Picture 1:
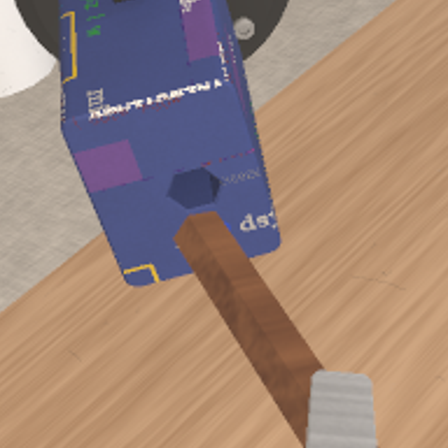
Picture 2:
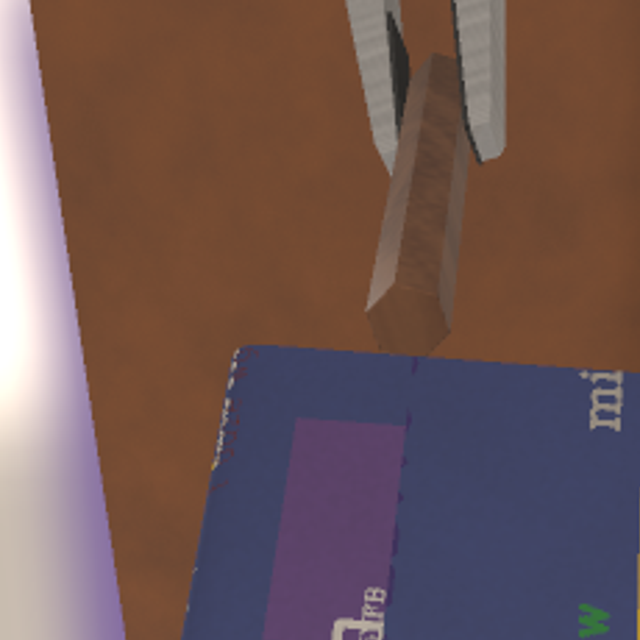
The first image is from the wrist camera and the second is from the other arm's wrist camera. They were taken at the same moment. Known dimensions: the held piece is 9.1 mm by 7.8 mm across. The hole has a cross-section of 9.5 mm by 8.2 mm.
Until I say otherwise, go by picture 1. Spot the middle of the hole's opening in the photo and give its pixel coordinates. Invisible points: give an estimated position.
[194, 190]
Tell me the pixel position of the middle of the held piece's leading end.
[200, 233]
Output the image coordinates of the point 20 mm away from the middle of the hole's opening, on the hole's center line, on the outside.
[206, 269]
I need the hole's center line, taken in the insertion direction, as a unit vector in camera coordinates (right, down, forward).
[-0.17, -0.62, 0.77]
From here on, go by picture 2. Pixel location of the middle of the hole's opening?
[470, 483]
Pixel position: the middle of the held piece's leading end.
[408, 324]
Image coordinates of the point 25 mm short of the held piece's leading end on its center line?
[425, 208]
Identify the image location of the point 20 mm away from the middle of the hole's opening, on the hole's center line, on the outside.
[484, 322]
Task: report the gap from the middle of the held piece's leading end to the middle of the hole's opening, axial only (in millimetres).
20.0 mm
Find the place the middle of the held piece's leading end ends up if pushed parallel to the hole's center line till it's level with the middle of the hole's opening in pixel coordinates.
[389, 484]
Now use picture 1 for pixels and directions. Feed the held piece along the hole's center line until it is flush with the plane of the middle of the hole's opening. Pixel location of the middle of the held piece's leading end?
[188, 154]
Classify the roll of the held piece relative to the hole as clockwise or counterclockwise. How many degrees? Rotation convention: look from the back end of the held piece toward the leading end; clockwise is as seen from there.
clockwise, 19°
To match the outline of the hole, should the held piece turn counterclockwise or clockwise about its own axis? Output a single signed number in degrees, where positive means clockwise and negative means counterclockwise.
-19
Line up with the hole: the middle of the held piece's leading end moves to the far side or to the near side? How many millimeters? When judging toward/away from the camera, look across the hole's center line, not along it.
far side, 8.0 mm
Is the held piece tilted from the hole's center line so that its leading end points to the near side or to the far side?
far side
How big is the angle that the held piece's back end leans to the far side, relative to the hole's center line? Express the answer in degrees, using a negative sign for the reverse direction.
-3
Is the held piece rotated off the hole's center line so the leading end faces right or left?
left
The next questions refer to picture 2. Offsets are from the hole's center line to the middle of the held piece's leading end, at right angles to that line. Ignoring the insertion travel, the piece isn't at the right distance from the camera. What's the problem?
It's too far from the camera.
